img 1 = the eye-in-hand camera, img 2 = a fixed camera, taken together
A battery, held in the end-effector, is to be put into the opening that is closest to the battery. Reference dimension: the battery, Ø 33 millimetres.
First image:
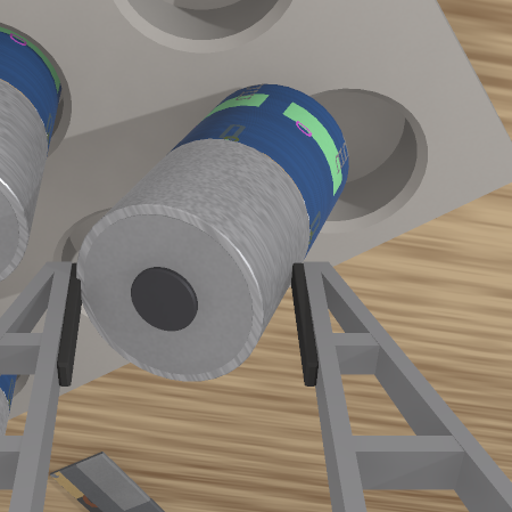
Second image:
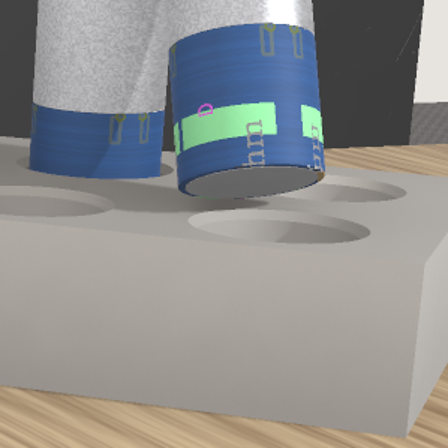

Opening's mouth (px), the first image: (339, 164)
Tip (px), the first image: (274, 156)
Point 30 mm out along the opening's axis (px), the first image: (359, 249)
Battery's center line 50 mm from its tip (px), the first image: (190, 265)
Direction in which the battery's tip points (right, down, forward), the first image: [0.37, -0.40, 0.84]
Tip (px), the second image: (251, 183)
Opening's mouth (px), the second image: (278, 225)
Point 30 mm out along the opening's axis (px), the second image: (290, 89)
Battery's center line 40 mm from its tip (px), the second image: (238, 12)
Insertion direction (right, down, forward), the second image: [-0.03, 0.96, 0.28]
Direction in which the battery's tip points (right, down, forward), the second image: [0.05, 0.99, -0.12]
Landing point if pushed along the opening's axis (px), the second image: (248, 211)
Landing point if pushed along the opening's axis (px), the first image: (272, 139)

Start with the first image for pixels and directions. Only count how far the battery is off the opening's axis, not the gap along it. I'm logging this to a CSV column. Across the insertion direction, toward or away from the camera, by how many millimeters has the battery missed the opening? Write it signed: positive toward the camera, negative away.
10.1

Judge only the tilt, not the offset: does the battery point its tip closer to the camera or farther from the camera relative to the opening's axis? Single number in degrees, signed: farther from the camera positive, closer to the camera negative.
15

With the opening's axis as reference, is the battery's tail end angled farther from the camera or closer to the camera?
Closer

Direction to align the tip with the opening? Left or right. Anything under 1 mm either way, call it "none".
Right

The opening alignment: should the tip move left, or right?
Right

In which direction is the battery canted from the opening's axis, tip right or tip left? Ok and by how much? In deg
Right, 19°

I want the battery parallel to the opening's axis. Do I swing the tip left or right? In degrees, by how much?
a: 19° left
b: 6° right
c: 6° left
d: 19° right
a

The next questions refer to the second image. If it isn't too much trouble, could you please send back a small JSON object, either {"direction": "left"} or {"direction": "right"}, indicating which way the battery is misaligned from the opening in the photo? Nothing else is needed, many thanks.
{"direction": "left"}

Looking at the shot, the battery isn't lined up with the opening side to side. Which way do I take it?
Right
